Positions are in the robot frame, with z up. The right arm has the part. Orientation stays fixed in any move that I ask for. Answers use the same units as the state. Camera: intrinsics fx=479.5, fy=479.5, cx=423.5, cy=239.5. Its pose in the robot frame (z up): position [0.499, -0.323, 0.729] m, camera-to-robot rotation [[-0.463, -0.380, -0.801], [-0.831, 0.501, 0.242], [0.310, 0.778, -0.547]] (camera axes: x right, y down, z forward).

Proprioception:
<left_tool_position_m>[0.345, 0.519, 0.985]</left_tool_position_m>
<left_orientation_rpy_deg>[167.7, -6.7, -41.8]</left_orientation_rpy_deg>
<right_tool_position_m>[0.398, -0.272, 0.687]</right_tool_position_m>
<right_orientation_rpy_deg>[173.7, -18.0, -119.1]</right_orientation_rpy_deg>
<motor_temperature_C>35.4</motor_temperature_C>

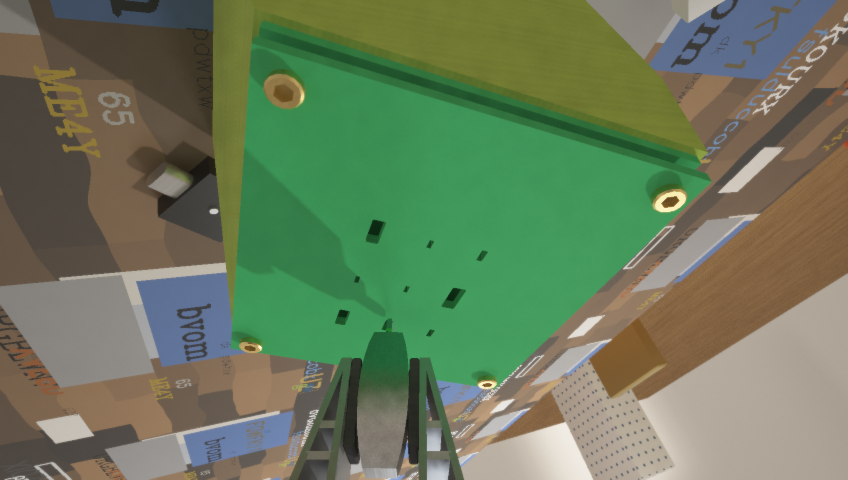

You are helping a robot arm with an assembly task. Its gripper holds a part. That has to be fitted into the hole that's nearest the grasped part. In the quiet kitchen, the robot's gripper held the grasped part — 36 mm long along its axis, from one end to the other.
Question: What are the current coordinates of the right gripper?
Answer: [0.398, -0.272, 0.687]
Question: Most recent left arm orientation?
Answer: [167.7, -6.7, -41.8]
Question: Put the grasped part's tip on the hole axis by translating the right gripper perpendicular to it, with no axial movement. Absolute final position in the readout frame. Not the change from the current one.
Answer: [0.395, -0.269, 0.687]
